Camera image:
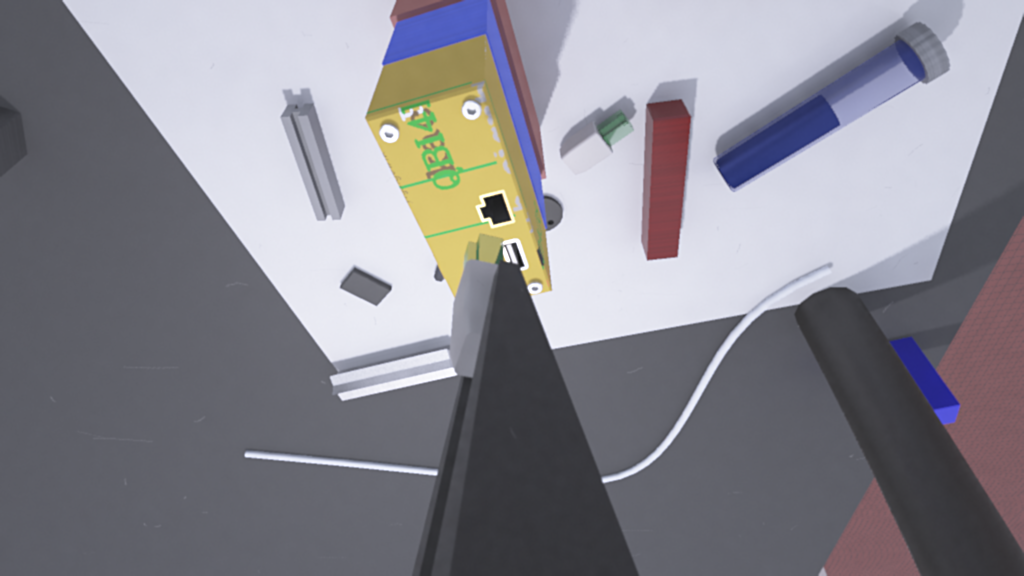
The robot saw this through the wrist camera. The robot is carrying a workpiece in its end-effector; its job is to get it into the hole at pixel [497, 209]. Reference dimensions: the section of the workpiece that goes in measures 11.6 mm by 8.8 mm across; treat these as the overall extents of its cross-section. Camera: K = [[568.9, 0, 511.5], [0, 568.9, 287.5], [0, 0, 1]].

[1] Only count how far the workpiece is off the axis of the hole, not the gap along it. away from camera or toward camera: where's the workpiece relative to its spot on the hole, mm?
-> toward camera, 9 mm

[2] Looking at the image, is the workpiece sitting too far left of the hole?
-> Yes

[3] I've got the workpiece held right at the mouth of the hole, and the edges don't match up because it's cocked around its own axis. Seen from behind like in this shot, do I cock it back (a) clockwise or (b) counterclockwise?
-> b

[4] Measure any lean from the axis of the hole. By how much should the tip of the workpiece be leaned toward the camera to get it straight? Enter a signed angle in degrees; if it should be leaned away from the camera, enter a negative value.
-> 2°

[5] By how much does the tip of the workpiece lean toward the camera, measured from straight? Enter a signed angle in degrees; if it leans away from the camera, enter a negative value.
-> -2°
